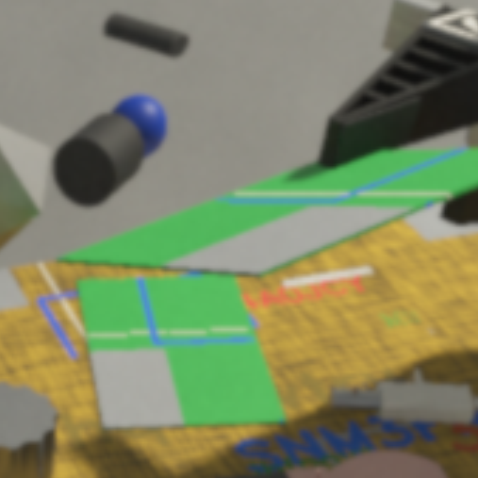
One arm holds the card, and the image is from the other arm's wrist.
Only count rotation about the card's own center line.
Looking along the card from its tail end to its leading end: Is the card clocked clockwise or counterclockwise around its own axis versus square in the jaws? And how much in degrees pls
Clockwise, 19.9°

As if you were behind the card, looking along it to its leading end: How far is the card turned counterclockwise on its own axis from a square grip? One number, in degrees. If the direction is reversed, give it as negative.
-19.9

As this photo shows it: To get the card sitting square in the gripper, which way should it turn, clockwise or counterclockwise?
Clockwise

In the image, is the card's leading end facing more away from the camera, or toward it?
Toward

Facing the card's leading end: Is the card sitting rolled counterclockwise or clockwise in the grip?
Counterclockwise
